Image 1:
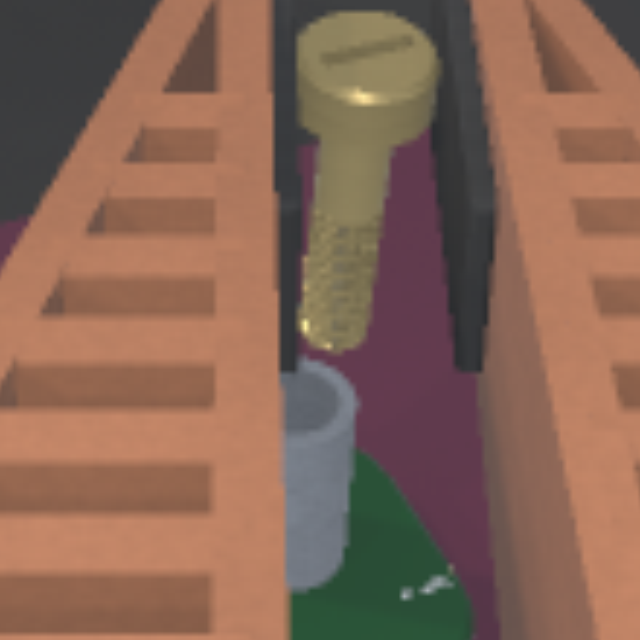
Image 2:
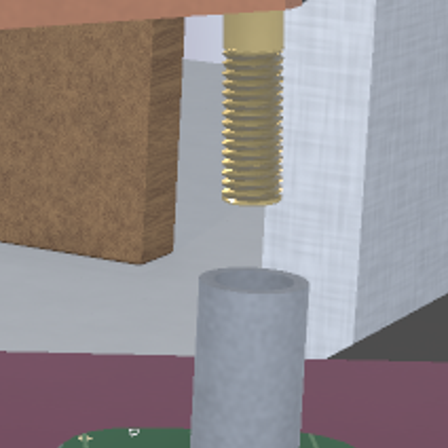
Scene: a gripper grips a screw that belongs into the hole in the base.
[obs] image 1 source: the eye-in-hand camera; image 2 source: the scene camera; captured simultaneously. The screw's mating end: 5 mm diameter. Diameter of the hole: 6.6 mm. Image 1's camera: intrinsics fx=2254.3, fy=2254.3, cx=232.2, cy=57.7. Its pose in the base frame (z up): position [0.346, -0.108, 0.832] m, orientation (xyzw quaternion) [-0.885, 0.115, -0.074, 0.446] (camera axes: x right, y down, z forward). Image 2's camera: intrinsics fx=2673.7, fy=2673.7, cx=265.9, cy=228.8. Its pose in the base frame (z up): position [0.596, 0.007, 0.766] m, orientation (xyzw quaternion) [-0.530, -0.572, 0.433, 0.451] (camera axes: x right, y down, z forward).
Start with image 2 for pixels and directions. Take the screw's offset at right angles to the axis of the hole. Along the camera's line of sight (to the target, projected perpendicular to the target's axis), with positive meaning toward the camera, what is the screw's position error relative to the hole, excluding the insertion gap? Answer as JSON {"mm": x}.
{"mm": 2.3}
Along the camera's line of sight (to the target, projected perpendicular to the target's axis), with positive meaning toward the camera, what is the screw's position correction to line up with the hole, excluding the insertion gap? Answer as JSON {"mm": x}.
{"mm": -2.3}
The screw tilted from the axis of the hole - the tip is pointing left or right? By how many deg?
2.7 degrees right
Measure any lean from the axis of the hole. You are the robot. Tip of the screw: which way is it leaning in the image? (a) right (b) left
a
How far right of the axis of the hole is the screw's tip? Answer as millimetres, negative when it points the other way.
-0.6
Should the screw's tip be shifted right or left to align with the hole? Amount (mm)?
0.6 mm right
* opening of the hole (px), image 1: (295, 400)
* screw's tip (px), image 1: (332, 327)
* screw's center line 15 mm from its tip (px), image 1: (352, 169)
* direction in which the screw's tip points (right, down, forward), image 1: [-0.06, 0.78, 0.62]
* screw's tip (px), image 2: (251, 199)
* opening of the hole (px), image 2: (254, 280)
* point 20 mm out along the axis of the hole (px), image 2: (268, 35)
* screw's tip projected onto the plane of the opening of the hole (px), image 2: (246, 286)
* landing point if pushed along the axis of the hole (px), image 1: (327, 399)
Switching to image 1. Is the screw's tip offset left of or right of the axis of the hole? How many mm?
2.3 mm right
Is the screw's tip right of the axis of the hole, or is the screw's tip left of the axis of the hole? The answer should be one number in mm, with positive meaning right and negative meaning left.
+2.3
